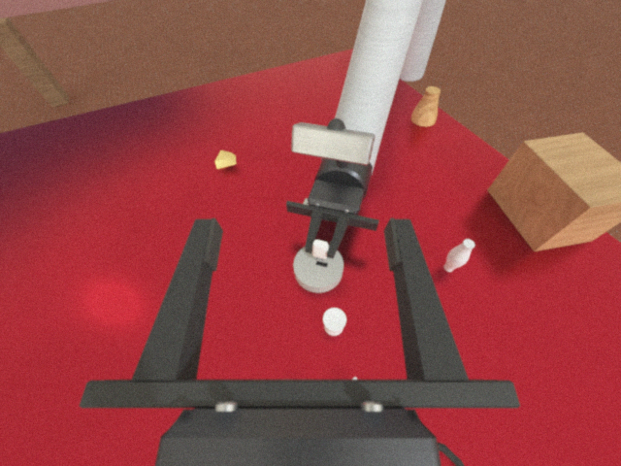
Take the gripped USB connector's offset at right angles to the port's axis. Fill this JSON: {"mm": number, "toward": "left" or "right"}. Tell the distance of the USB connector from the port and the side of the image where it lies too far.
{"mm": 2.2, "toward": "left"}
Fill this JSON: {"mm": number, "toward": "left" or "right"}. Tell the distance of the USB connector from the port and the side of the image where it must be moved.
{"mm": 2.2, "toward": "right"}
